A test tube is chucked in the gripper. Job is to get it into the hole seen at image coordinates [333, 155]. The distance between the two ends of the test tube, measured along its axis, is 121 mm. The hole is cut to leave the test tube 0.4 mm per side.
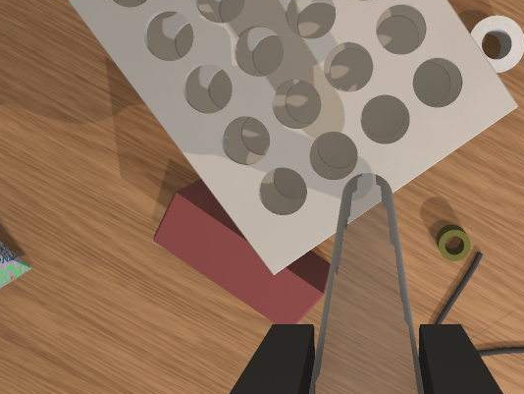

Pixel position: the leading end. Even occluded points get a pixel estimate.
(367, 196)
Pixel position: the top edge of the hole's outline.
(333, 131)
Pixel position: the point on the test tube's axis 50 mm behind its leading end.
(367, 253)
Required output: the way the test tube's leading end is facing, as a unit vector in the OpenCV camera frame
[0.00, -0.21, 0.98]
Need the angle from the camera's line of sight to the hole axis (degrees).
8 deg
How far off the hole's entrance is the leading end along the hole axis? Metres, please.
Unclear when looking along the axis: roughly 0.0080 to 0.0290 m. A look from the side would help.
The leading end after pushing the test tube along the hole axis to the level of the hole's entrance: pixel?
(367, 188)
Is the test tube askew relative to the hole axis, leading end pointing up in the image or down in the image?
Up
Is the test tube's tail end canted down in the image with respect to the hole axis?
Yes
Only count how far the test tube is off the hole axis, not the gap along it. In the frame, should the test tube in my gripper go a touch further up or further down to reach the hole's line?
up
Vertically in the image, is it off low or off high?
Low
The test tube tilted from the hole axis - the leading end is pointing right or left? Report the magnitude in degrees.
0 deg
